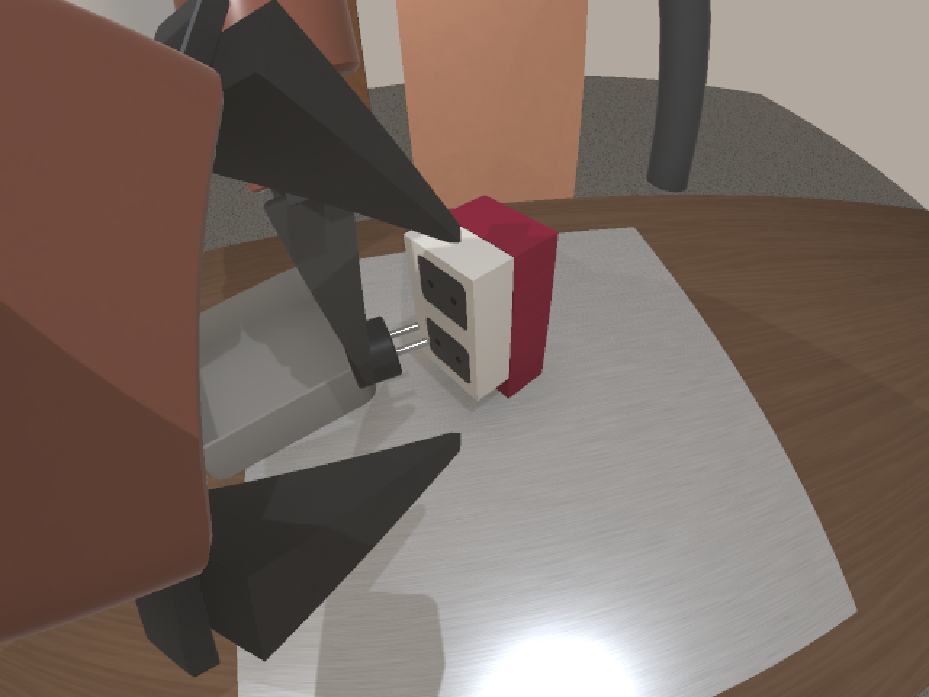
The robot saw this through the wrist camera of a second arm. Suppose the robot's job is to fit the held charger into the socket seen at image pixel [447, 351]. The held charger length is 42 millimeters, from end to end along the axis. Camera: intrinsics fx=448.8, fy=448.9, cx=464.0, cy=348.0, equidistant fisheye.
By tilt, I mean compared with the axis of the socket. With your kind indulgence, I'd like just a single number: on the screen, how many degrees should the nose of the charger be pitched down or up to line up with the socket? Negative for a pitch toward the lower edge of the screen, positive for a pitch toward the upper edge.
+13.1°
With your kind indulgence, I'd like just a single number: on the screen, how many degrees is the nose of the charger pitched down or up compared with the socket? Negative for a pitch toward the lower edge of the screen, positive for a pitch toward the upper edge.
-13.1°
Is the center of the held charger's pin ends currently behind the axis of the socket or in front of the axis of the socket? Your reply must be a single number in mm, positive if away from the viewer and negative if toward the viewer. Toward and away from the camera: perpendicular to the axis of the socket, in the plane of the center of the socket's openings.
-18
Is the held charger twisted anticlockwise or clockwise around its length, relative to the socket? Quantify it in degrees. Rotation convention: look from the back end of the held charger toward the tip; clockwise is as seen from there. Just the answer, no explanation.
15.6 degrees anticlockwise
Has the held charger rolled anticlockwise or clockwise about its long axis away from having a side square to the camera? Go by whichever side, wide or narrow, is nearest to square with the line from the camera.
clockwise
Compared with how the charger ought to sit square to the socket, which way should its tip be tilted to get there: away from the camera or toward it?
Away from the camera
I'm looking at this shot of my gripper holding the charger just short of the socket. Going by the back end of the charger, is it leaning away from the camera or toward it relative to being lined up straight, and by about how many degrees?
Away from the camera, 13.4°
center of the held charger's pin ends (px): (422, 333)
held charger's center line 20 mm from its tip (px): (387, 345)
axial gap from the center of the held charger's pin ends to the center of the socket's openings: 15 mm
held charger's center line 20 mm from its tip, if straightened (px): (392, 352)
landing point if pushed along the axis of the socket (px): (443, 320)
